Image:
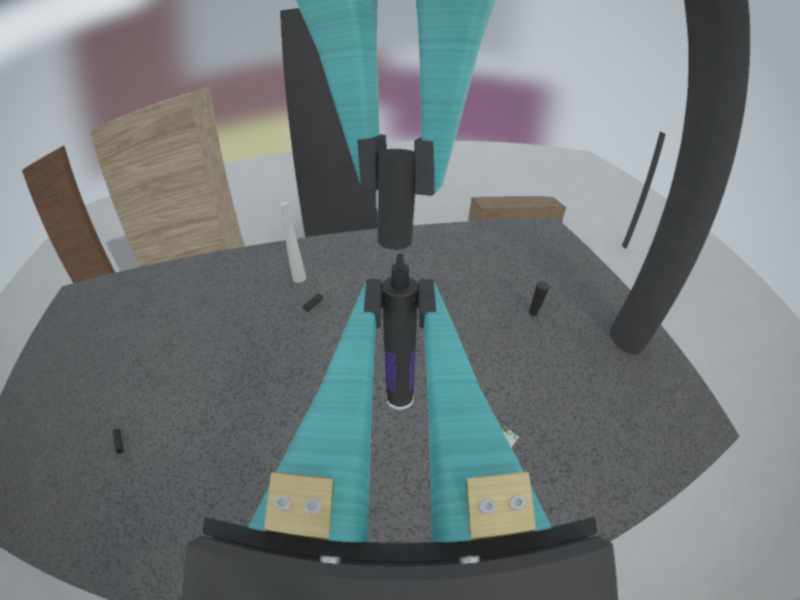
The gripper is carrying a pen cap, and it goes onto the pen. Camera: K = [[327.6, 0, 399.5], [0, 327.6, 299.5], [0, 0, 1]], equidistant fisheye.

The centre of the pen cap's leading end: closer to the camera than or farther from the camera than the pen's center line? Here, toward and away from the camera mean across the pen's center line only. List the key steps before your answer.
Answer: Leading end at (394, 241), pen at (400, 254)
Gap along the axis ≈ 8.1 mm
Pushed straight on, it lands at (394, 260)
Its miss has a component of 5.4 px closer to the camera
Scale that way ≈ 1.27 px/mm
Offset = 5.4 / 1.27 = 4.3 mm
Answer: closer

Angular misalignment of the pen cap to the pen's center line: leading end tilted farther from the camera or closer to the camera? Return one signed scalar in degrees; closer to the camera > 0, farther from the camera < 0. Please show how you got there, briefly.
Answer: If it were straight, the pen cap would be seen about 63° from end-on
It's seen about 62° from end-on
Its tail end leans 63 - 62 = 1° closer to the camera, so its leading end points farther from the camera
Answer: -1

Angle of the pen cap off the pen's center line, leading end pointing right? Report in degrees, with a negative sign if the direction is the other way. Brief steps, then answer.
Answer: Leading end at (394, 241)
30 mm back along its center line: (398, 164)
If it were straight, that would be at (393, 163)
The difference has a component of 4.1 px right
At about 2.98 px/mm, that's 4.1 / 2.98 = 1.4 mm
Its tail end leans asin(1.4 / 30) = 3° that way, so its leading end points left
Answer: -3

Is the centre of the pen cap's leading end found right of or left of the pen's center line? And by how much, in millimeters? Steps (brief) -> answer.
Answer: Leading end at (394, 241), pen at (400, 254)
Gap along the axis ≈ 8.1 mm
Pushed straight on, it lands at (394, 260)
Its miss has a component of 5.2 px left
Scale that way ≈ 2.54 px/mm
Offset = 5.2 / 2.54 = 2.0 mm
Answer: left, 2.0 mm

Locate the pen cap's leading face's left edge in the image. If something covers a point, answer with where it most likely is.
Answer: (377, 241)

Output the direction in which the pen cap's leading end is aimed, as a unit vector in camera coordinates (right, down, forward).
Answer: [-0.05, 0.78, 0.62]

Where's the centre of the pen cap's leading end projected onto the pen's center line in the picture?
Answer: (400, 236)
